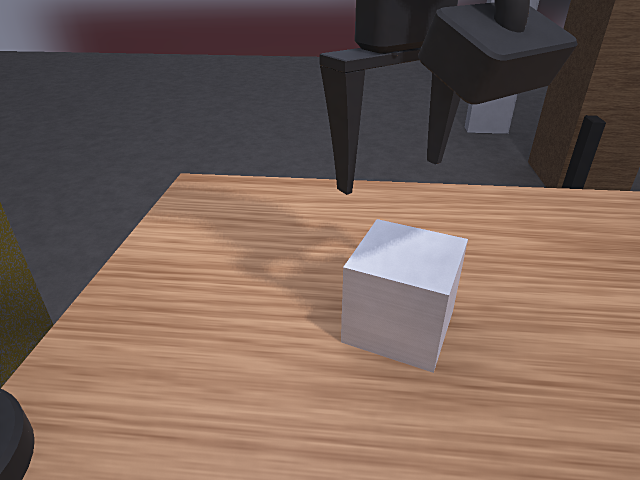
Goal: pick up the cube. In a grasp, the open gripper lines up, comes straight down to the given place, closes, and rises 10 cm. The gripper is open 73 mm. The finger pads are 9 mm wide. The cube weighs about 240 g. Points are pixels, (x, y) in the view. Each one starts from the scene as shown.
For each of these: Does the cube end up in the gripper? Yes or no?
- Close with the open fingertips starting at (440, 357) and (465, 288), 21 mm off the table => Yes
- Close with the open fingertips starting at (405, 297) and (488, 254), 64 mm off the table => No
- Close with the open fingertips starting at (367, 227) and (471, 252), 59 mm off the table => Yes
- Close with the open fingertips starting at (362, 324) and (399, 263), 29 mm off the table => Yes
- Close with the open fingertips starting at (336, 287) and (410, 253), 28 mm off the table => No
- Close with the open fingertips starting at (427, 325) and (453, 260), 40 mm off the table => Yes
